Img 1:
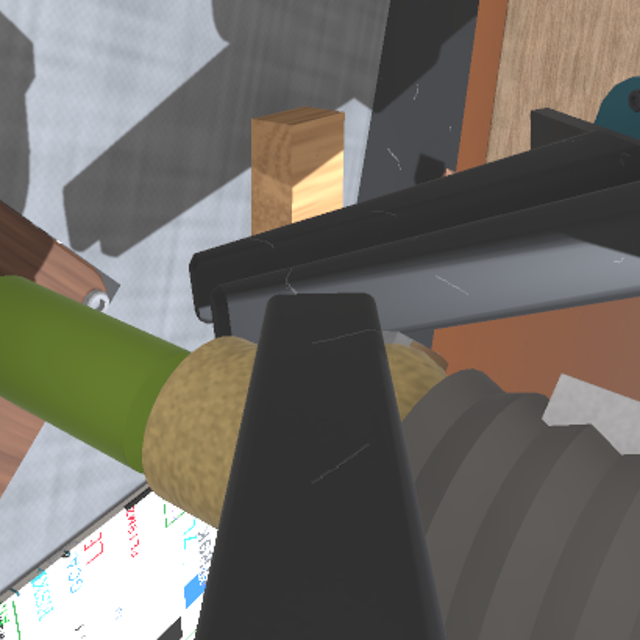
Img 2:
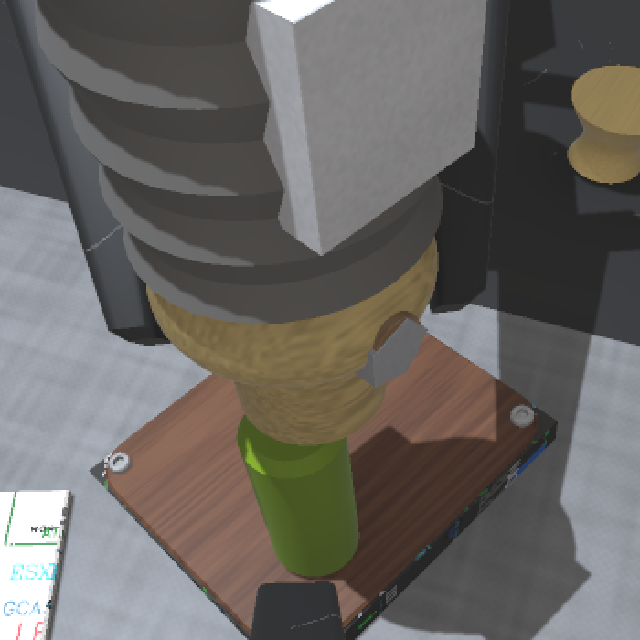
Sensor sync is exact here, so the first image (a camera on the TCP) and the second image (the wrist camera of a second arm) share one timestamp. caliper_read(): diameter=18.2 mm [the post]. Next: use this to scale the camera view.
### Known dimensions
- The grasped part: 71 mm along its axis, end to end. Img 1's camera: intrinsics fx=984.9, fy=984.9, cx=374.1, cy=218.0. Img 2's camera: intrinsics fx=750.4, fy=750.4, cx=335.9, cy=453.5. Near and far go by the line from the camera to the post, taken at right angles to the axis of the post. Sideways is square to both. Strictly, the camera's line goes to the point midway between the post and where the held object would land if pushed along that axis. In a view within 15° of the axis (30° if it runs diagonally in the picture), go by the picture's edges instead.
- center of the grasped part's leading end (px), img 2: (312, 384)
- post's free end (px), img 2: (289, 424)

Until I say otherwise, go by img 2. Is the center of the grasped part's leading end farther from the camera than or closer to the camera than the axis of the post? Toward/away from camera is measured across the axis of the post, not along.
farther

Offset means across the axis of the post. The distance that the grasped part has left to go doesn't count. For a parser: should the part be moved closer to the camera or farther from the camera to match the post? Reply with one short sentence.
It should be moved closer to the camera.
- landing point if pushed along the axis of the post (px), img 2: (317, 410)
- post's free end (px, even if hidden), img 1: (181, 419)
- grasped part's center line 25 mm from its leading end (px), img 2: (291, 265)
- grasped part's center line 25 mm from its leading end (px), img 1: (356, 491)
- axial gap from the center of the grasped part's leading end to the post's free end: 7.0 mm
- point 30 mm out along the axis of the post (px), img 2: (259, 292)
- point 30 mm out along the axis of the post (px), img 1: (353, 503)
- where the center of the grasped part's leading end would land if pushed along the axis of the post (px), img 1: (167, 399)

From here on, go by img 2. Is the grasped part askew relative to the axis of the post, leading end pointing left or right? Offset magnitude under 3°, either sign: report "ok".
ok
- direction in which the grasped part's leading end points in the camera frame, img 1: [-0.82, -0.25, 0.51]
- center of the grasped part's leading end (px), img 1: (205, 417)

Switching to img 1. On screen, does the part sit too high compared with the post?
Yes
